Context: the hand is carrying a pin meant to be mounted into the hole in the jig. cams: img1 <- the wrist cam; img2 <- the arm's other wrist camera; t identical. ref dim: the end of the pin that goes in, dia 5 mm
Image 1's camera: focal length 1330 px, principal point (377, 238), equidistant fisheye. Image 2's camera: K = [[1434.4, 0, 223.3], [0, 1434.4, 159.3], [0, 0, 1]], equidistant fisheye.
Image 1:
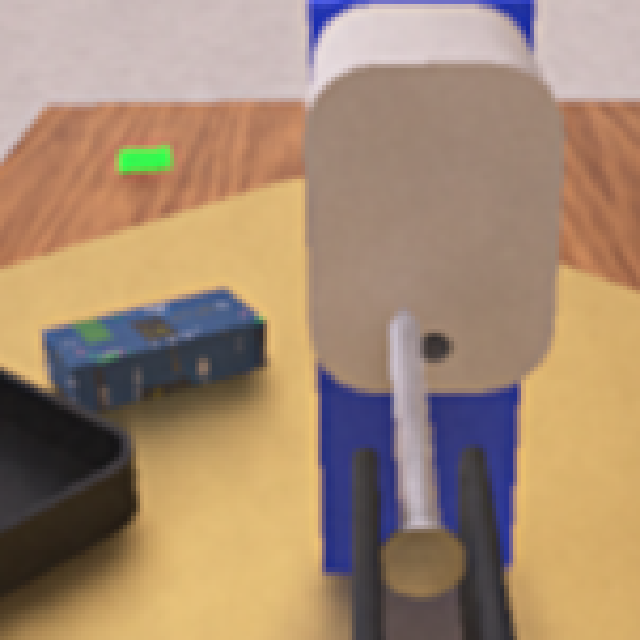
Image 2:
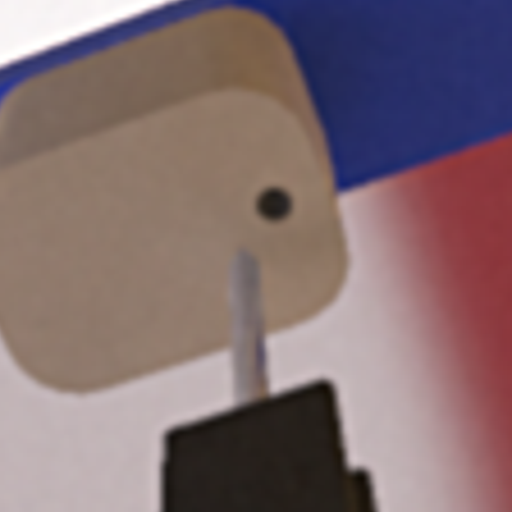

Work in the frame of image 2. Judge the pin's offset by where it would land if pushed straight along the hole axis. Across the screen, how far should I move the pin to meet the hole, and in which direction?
5.8 mm to the right
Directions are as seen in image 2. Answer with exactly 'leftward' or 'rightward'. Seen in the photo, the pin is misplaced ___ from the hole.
leftward
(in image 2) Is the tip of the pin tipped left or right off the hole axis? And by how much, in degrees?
0°
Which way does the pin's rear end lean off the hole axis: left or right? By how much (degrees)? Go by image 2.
0°
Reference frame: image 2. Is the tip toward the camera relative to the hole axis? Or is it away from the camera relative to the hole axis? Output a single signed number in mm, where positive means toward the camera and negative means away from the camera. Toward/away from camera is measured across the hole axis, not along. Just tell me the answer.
-7.3
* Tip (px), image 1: (403, 310)
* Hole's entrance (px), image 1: (434, 348)
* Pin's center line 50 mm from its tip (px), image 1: (414, 458)
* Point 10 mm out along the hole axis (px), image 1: (437, 374)
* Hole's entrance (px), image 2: (274, 204)
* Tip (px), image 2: (242, 249)
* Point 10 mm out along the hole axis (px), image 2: (277, 230)
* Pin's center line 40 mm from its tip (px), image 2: (250, 372)
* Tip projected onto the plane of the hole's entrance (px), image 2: (242, 248)
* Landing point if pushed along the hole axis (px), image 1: (403, 309)
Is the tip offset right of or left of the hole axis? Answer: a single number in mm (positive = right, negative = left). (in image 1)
-4.7
